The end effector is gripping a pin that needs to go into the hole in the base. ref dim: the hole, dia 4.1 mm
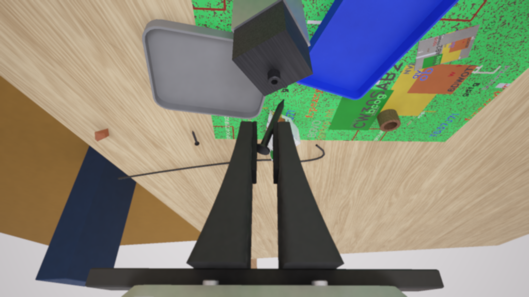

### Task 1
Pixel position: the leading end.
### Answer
x=283, y=99

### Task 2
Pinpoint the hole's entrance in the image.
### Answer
x=274, y=82

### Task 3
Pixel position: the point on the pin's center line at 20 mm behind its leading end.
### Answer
x=271, y=126

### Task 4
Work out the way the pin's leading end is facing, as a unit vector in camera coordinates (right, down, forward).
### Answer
[0.34, -0.80, 0.50]

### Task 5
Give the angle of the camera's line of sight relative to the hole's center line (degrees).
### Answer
43

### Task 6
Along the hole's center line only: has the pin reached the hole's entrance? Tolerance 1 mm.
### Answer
No

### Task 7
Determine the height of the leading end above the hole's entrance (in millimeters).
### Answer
19

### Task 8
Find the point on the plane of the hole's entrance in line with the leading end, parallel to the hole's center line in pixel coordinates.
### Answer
x=281, y=75

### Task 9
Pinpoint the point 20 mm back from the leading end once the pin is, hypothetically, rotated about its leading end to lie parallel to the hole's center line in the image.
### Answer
x=286, y=128

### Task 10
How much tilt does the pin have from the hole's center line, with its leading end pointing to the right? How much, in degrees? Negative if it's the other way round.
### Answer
+21

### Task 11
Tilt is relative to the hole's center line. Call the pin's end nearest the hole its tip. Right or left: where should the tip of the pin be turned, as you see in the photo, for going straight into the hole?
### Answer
left

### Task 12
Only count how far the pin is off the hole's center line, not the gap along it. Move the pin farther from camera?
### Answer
Yes

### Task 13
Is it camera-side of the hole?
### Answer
Yes.
